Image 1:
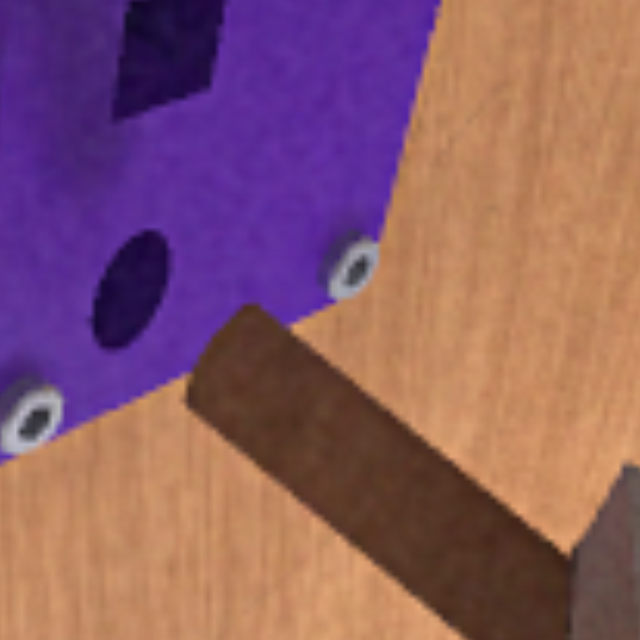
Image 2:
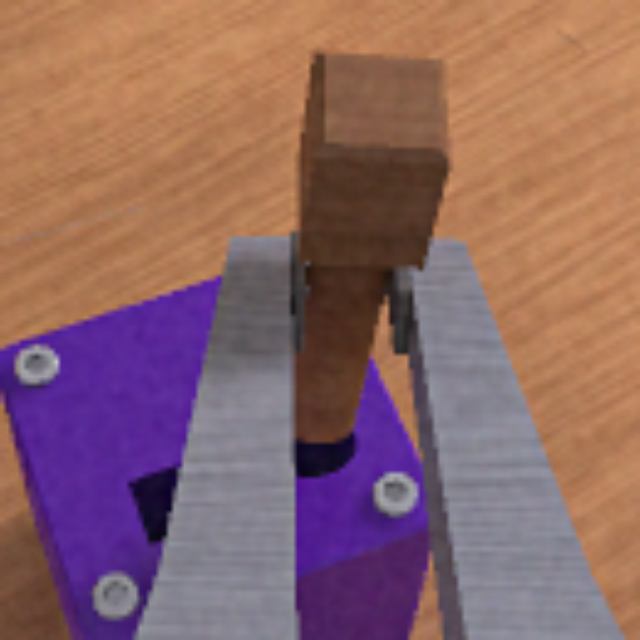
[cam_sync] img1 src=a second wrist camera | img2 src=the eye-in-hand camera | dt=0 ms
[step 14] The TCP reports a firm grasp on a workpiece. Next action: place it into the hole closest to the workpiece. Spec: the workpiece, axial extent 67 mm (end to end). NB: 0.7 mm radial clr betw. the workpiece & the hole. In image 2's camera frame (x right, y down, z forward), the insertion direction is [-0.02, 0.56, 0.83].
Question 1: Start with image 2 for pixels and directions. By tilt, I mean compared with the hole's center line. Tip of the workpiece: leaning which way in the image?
Left
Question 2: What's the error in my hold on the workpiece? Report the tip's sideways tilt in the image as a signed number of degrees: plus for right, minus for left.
-3°
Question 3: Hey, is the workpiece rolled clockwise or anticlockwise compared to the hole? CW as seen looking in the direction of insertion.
Clockwise
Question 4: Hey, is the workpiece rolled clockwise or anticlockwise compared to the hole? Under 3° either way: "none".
Clockwise
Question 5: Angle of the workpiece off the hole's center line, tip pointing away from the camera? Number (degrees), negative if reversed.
-3
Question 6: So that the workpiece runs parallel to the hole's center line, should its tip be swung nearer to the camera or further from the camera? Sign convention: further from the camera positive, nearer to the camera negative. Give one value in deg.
3
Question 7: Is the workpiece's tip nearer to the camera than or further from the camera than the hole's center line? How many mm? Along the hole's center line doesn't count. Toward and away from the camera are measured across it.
0.5 mm nearer
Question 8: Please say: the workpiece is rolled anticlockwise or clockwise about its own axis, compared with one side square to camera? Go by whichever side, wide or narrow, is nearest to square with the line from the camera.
Anticlockwise
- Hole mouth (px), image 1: (131, 291)
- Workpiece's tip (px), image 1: (223, 356)
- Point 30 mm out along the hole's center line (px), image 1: (431, 521)
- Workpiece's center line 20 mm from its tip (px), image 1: (426, 524)
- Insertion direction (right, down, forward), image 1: [-0.77, -0.58, 0.28]
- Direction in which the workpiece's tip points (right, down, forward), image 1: [-0.76, -0.61, 0.21]
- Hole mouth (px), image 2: (319, 449)
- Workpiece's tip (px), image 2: (317, 421)
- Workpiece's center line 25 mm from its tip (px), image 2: (337, 321)
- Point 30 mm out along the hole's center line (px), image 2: (328, 345)
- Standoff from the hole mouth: 9.6 mm
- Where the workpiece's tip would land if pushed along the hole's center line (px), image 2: (315, 452)
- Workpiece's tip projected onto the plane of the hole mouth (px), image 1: (130, 285)
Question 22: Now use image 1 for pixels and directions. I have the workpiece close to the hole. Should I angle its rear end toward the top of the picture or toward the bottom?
Top
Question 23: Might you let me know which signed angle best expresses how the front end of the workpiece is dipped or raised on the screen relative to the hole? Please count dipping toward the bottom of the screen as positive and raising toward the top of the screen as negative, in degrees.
-2°
